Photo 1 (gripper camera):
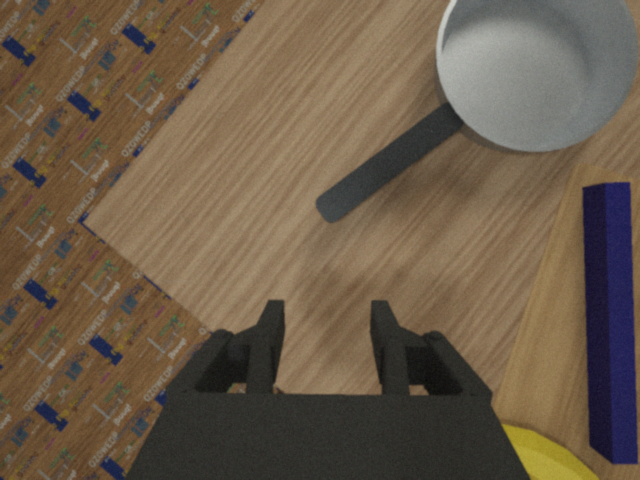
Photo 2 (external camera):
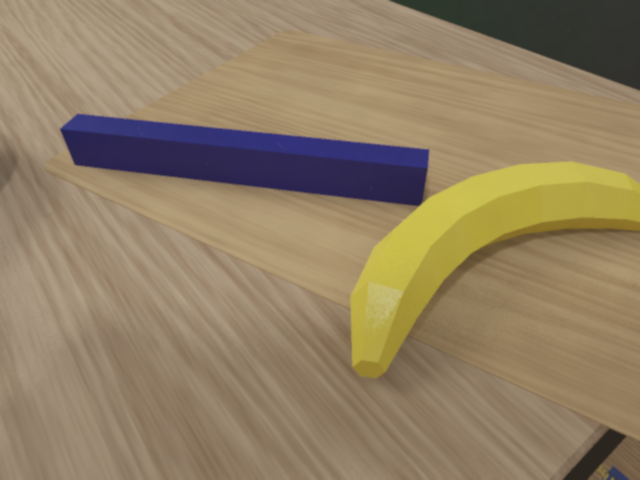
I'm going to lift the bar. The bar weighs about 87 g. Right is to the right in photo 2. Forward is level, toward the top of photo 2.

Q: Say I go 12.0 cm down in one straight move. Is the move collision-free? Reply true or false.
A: true
